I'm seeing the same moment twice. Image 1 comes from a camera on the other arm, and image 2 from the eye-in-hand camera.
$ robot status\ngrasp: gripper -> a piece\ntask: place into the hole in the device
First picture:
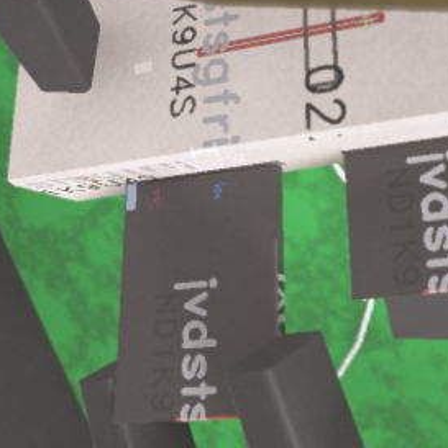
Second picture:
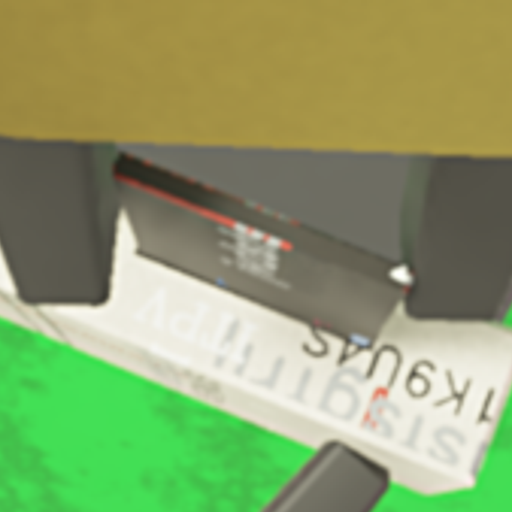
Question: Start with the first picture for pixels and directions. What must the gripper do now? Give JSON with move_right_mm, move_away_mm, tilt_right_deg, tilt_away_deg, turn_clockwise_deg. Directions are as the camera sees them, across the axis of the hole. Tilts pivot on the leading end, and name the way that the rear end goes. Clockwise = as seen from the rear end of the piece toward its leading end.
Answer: {"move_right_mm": 0.1, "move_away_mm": 0.1, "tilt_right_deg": 0, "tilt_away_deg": 0, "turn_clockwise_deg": 0}
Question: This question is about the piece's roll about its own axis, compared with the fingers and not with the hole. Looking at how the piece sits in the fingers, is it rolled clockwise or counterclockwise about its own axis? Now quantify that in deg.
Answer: Clockwise, 20.4°
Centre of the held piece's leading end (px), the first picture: (202, 175)
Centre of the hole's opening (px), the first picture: (202, 174)
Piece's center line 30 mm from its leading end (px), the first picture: (198, 402)
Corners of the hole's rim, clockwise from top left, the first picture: (121, 183), (278, 160), (287, 164), (133, 186)
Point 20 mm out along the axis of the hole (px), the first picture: (201, 320)
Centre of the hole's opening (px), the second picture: (257, 288)
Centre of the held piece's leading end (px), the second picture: (256, 289)
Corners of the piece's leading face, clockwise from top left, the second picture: (147, 232), (376, 327), (368, 347), (138, 252)
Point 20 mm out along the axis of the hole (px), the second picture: (258, 249)
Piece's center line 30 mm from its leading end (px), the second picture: (260, 227)
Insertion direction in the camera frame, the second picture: [-0.01, 0.21, 0.98]
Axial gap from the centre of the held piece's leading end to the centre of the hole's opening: 0.2 mm
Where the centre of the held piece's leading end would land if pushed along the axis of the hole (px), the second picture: (256, 290)
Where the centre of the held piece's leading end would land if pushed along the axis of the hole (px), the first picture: (202, 173)
